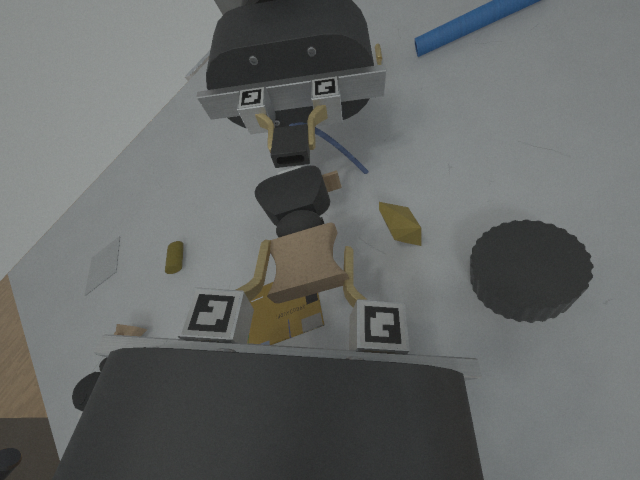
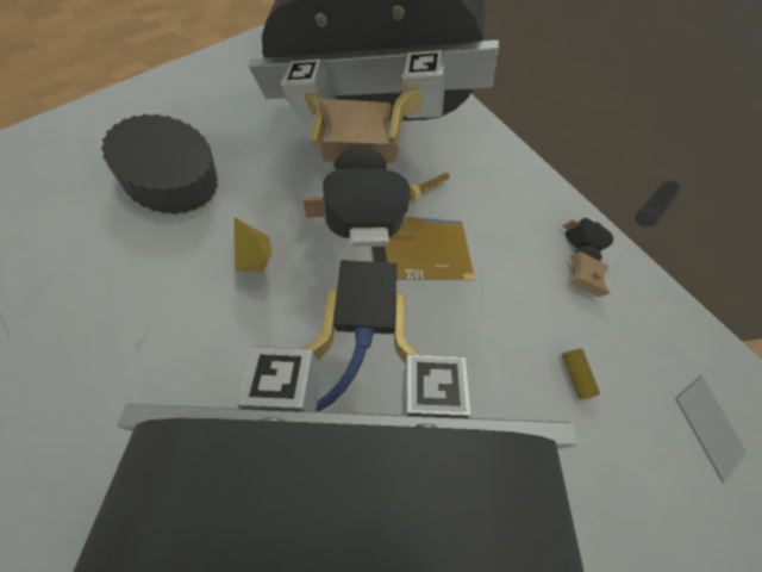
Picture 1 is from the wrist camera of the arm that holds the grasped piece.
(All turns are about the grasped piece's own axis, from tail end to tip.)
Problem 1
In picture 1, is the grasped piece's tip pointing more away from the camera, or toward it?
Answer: Away
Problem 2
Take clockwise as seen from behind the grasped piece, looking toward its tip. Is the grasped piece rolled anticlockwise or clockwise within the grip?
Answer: Anticlockwise
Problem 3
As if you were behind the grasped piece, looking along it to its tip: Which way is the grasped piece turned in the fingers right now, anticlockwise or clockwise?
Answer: Anticlockwise
